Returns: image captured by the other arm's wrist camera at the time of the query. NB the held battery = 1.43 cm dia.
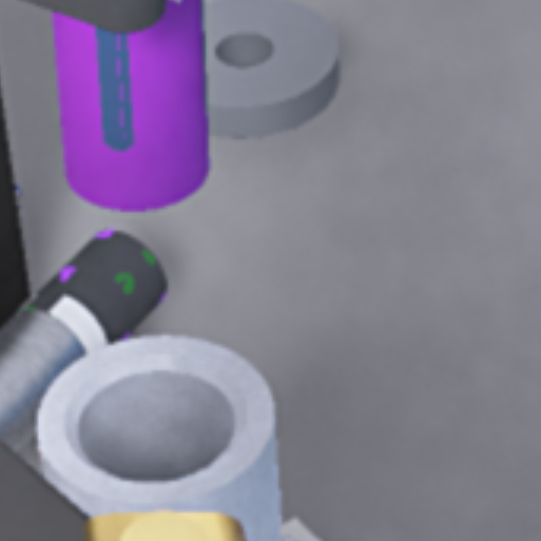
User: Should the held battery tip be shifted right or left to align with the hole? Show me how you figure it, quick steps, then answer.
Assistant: Leading end at (137, 171), hole at (155, 416)
Gap along the axis ≈ 31.8 mm
Pushed straight in, it lands at (161, 402)
Its miss has a component of 7.7 px right
Scale that way ≈ 9.4 px/mm
Offset = 7.7 / 9.4 = 0.8 mm
Answer: Left
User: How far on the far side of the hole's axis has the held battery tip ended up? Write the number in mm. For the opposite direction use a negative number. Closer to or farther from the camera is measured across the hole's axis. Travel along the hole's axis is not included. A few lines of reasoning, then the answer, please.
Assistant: Leading end at (137, 171), hole at (155, 416)
Gap along the axis ≈ 31.8 mm
Pushed straight in, it lands at (161, 402)
Its miss has a component of 13.4 px away from the camera
Scale that way ≈ 6.57 px/mm
Offset = 13.4 / 6.57 = 2.0 mm
Answer: +2.0
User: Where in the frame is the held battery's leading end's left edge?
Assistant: (65, 177)
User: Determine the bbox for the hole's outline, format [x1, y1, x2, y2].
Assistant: [76, 362, 234, 474]
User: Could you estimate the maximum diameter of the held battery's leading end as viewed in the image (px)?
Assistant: 144 px
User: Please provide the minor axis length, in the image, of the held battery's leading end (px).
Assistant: 84 px
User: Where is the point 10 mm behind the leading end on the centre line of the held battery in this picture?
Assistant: (132, 86)
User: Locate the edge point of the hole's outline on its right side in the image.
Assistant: (234, 408)
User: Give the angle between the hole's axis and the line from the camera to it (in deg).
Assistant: 46 degrees
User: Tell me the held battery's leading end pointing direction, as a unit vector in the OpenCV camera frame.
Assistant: [0.05, 0.79, 0.61]
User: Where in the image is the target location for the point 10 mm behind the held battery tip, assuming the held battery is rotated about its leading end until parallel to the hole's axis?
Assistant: (129, 90)
